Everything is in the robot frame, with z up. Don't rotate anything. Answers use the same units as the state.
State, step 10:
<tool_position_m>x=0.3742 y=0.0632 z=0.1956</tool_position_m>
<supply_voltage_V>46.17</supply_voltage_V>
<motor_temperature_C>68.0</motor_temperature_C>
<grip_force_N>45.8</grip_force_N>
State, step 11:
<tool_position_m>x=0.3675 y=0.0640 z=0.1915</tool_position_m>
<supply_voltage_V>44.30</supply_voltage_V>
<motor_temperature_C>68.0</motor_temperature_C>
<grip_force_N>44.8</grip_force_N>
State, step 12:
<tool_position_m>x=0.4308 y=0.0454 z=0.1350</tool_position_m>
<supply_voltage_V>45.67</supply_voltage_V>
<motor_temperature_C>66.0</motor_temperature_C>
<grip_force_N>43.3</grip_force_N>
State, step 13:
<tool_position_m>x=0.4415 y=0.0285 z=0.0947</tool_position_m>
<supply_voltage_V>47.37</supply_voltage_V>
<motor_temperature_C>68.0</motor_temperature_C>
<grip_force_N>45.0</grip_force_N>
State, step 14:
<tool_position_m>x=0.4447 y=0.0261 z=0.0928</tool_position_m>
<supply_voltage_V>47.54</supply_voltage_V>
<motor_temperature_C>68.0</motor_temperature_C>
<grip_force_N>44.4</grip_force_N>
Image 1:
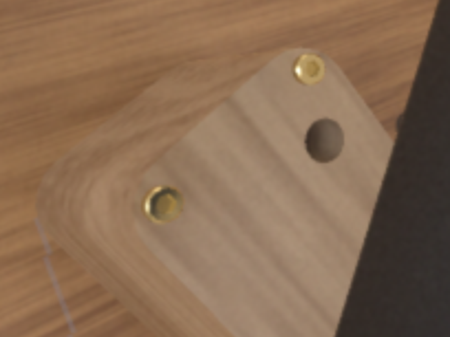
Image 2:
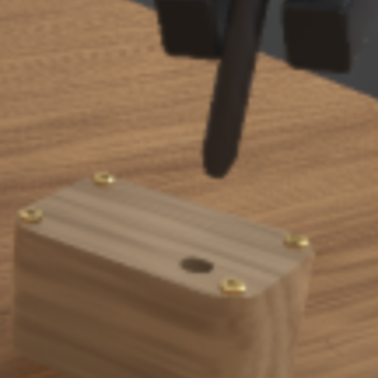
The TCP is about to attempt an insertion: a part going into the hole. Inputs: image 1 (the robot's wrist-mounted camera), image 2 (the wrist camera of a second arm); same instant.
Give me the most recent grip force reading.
44.4 N
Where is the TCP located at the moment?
x=0.4447 y=0.0261 z=0.0928
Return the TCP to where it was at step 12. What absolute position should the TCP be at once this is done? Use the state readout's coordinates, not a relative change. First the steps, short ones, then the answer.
Now at x=0.4447 y=0.0261 z=0.0928
Move by x=-0.0139 y=0.0193 z=0.0422
x: 0.4447 - 0.0139 = 0.4308
y: 0.0261 + 0.0193 = 0.0454
z: 0.0928 + 0.0422 = 0.1350
Answer: x=0.4308 y=0.0454 z=0.1350
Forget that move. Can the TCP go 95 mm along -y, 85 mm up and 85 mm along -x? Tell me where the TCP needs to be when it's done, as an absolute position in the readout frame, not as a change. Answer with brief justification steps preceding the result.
Now at x=0.4447 y=0.0261 z=0.0928
Move by x=-0.0850 y=-0.0950 z=0.0850
x: 0.4447 - 0.0850 = 0.3597
y: 0.0261 - 0.0950 = -0.0689
z: 0.0928 + 0.0850 = 0.1778
Answer: x=0.3597 y=-0.0689 z=0.1778
